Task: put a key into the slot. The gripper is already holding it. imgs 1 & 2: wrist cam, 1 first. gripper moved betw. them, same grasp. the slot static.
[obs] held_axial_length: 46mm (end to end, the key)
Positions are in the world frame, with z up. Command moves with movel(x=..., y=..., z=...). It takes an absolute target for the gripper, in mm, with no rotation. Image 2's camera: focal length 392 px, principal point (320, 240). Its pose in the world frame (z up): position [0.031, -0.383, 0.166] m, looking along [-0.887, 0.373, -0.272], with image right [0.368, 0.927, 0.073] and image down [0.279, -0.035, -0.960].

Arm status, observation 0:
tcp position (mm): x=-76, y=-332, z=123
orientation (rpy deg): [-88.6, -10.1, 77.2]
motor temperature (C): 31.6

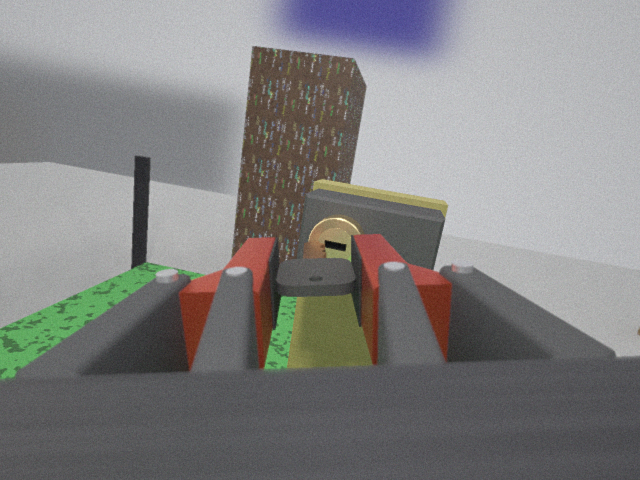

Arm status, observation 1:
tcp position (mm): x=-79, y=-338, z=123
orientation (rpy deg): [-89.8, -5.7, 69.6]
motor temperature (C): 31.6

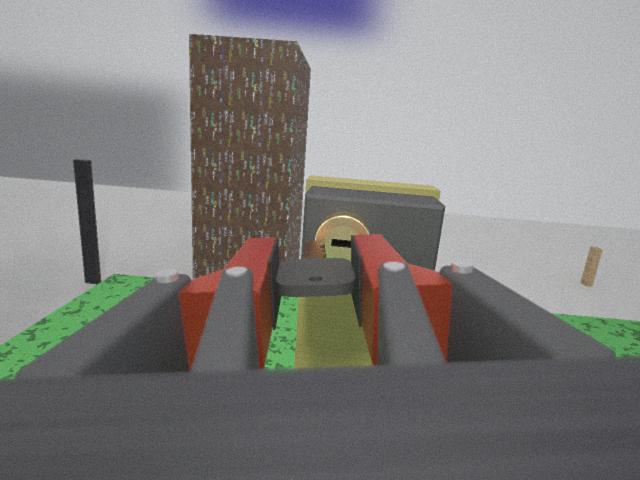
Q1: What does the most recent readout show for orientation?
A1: [-89.8, -5.7, 69.6]
